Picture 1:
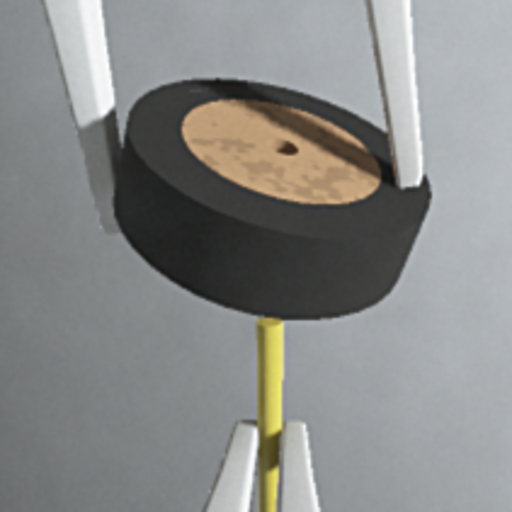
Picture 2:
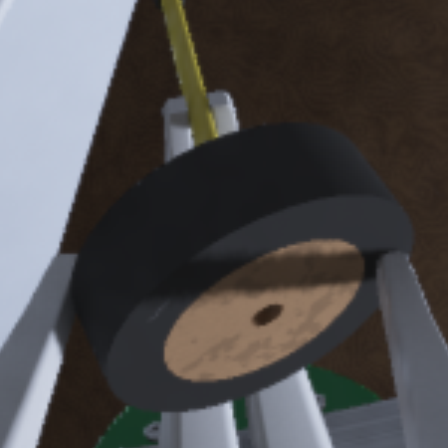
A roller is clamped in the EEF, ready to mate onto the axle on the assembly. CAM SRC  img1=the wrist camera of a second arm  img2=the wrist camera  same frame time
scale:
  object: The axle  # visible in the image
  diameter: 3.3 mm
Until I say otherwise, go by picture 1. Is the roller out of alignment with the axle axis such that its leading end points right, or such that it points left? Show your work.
Leading end at (259, 225)
10 mm back along its center line: (280, 157)
If it were straight, that would be at (259, 146)
The difference has a component of 20.6 px right
At about 8.33 px/mm, that's 20.6 / 8.33 = 2.5 mm
Its rear end leans asin(2.5 / 10) = 14° that way, so its leading end points left
Answer: left
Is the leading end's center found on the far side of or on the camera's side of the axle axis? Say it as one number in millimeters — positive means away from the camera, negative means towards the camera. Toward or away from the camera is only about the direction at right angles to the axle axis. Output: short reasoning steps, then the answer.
Picture 1: leading end at (259, 225), axle at (269, 321)
Picture 2: leading end at (221, 238), axle at (217, 184)
Let g be the gap along the axis, d the offset away from picture 1's camera, and s the offset to the right in picture 1
s ≈ -1.2 mm
In picture 1 it looks 11.9 mm out along the axis: 0.92 g + 0.39 d = 11.9
In picture 2 it looks 6.1 mm out along the axis: 0.6 g - 0.8 d + 0.03 s = 6.1
Solving: g = 12.3 mm, d = 1.5 mm
Answer: 1.5
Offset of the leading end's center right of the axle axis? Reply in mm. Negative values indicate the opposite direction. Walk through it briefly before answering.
Leading end at (259, 225), axle at (269, 321)
Gap along the axis ≈ 12.3 mm
Pushed straight on, it lands at (260, 317)
Its miss has a component of 9.2 px left
Scale that way ≈ 7.77 px/mm
Offset = 9.2 / 7.77 = 1.2 mm
Answer: -1.2
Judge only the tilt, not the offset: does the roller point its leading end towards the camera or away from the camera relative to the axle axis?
away
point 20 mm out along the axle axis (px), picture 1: (269, 167)
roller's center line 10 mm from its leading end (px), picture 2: (261, 305)
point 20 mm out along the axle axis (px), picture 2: (245, 289)
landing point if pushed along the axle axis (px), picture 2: (206, 176)
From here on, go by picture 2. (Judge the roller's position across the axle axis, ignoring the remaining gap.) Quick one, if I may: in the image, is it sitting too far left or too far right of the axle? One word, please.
left
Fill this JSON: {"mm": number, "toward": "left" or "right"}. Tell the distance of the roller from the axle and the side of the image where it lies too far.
{"mm": 1.1, "toward": "left"}
